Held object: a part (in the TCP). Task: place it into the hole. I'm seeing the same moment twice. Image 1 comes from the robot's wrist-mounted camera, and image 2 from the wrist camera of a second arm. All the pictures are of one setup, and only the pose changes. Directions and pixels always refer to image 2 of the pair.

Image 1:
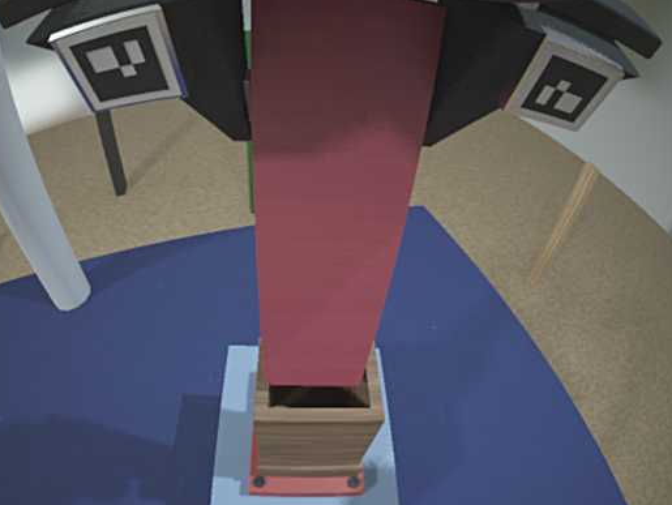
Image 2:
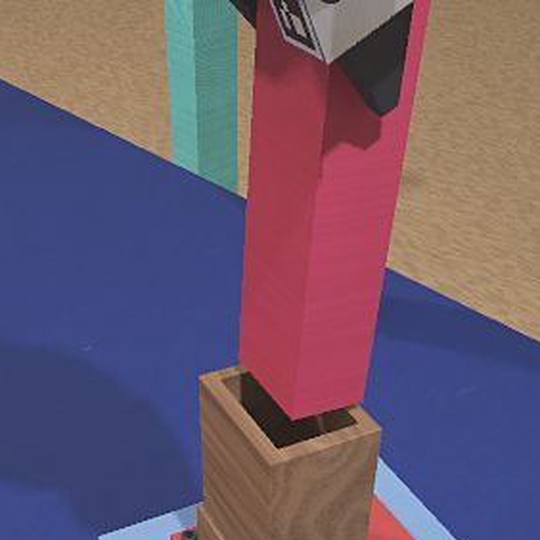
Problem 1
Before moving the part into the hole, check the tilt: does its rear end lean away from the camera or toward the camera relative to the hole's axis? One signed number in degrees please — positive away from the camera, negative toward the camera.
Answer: 1.6
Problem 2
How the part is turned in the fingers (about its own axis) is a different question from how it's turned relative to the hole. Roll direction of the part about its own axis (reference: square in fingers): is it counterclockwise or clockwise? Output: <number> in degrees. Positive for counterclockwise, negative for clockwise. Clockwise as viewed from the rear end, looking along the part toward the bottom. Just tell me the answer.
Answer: 0.1
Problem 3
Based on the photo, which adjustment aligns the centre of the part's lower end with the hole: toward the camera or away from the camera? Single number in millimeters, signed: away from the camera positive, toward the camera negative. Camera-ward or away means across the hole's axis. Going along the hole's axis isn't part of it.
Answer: -5.0
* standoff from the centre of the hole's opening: 3.4 mm

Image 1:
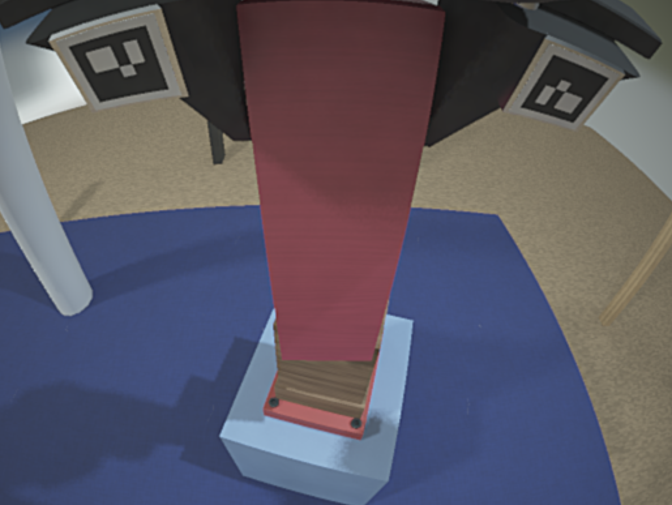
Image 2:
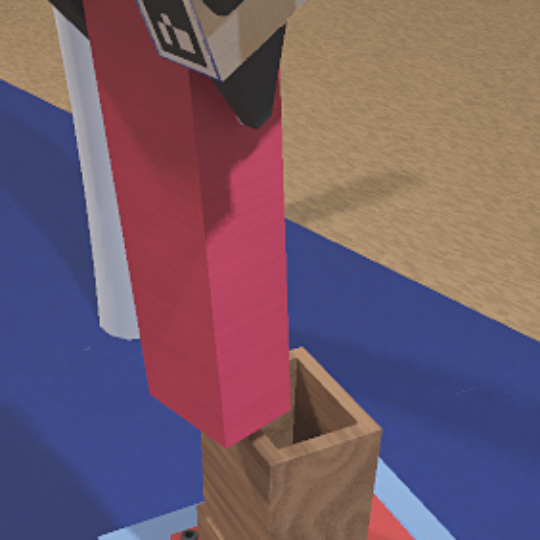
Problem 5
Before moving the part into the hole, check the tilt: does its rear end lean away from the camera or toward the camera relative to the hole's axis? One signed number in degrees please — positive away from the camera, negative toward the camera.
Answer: -1.2
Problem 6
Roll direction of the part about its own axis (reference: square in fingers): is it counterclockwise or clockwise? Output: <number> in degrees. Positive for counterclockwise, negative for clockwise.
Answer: -1.7
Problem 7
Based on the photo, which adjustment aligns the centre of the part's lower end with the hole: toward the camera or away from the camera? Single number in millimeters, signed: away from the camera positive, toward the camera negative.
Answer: 11.9
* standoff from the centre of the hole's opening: 7.2 mm

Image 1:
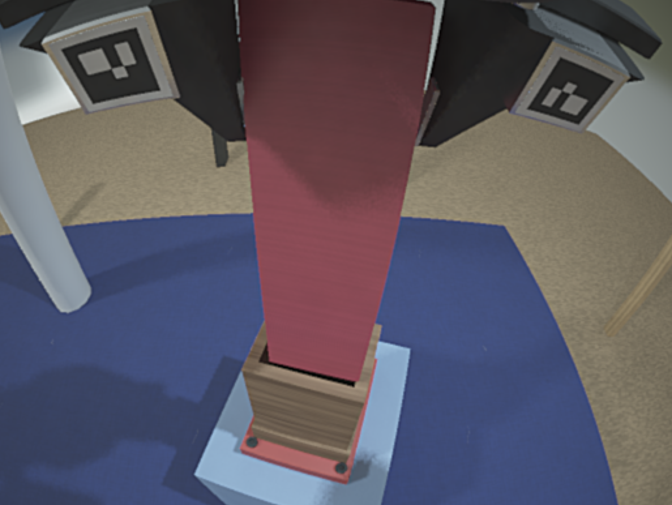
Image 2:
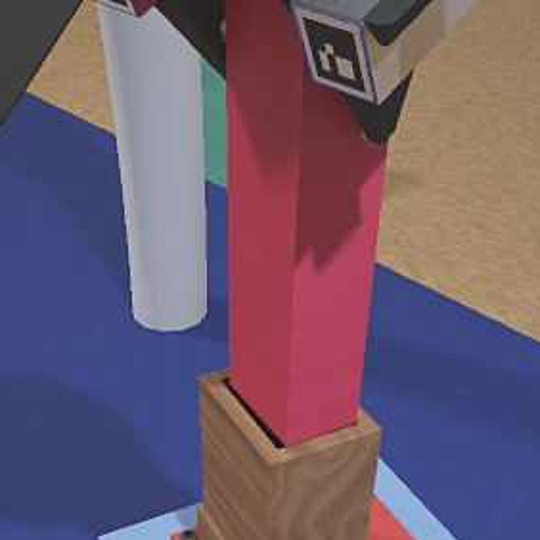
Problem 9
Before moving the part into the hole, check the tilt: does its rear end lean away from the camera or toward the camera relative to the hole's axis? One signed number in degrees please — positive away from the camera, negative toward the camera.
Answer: 0.0
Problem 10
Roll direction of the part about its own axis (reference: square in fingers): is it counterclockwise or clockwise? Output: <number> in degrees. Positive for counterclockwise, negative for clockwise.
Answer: -15.4
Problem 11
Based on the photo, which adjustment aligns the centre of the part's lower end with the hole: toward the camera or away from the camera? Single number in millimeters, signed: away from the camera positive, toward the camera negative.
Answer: 2.1
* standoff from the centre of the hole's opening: 0.1 mm

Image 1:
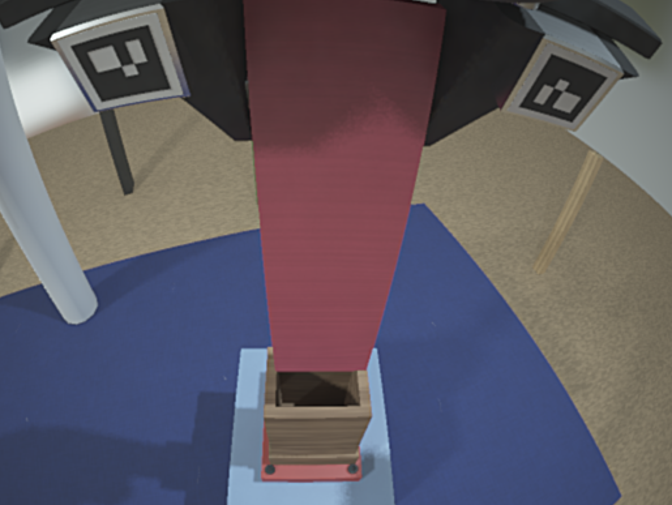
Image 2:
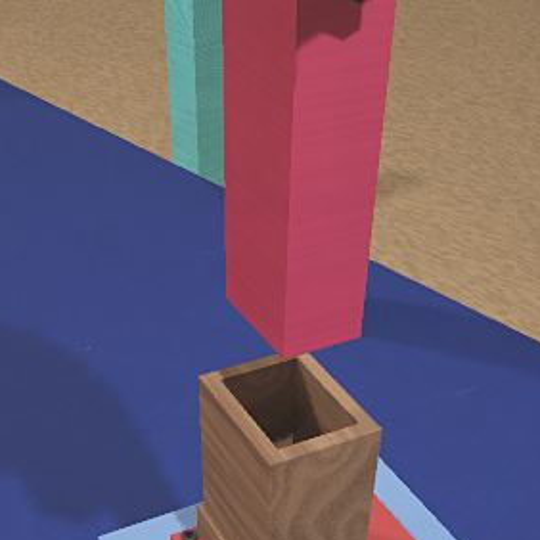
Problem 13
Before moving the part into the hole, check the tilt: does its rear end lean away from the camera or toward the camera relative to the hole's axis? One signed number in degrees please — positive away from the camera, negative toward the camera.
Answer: 0.0
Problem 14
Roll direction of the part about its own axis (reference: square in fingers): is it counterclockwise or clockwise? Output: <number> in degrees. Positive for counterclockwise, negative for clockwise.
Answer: 0.0
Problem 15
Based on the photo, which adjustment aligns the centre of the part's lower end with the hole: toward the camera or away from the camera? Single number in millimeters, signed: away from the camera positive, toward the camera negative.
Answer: 0.0
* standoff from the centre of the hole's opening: 28.2 mm
